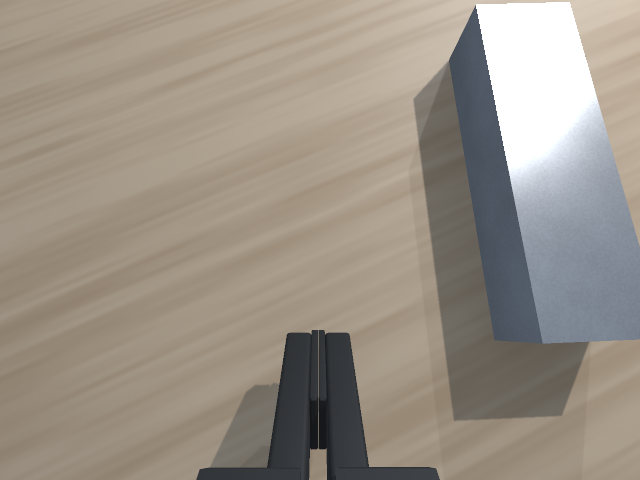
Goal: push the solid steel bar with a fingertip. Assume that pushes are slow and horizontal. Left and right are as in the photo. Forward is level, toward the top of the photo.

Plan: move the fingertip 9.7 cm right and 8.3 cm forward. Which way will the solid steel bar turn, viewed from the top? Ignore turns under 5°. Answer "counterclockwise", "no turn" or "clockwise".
no turn

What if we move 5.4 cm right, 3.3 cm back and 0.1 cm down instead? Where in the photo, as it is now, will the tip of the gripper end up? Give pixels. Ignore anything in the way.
(496, 464)

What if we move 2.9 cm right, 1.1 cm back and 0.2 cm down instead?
(408, 388)

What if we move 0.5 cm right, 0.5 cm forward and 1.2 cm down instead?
(331, 334)
